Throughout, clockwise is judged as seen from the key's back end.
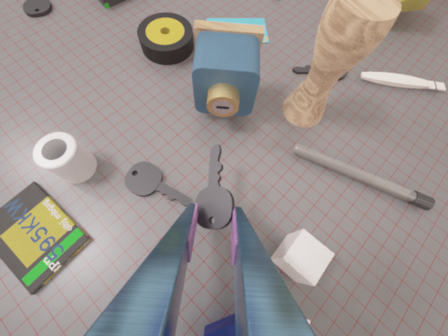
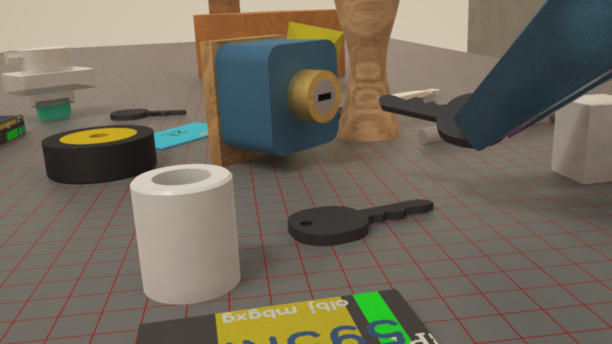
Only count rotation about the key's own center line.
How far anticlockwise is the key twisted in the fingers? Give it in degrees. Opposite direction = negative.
28.6
